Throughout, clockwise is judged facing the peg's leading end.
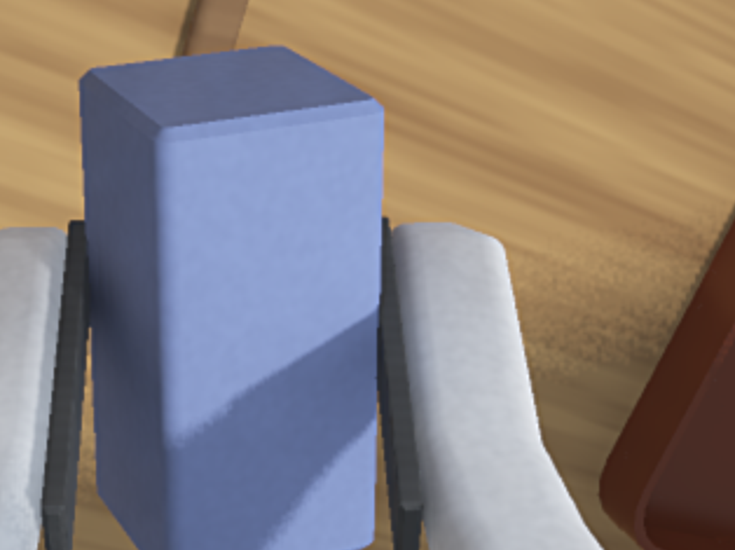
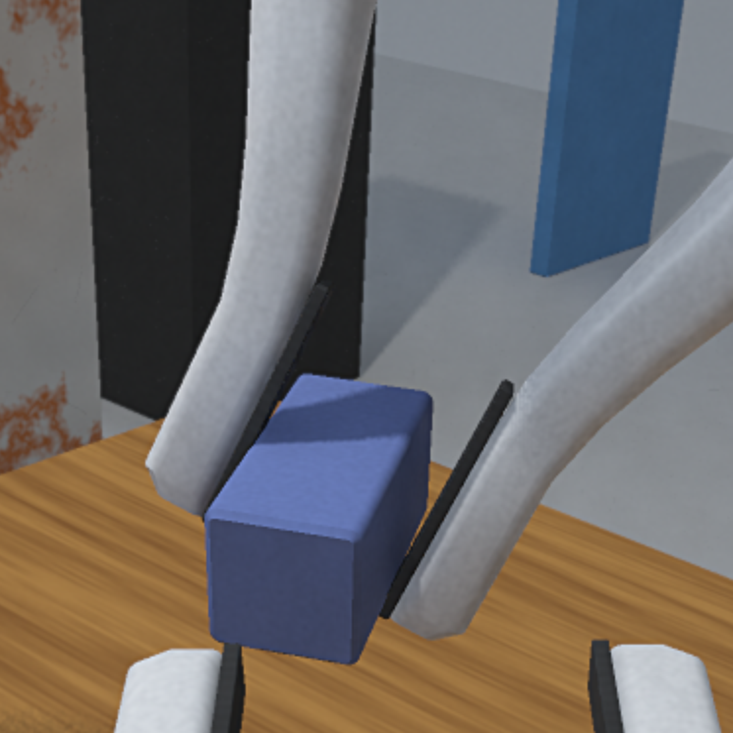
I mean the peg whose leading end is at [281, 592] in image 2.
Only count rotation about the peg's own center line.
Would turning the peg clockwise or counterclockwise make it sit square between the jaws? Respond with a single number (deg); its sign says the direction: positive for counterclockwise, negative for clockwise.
-22.8
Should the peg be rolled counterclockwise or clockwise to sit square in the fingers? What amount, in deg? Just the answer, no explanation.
22.8 degrees clockwise
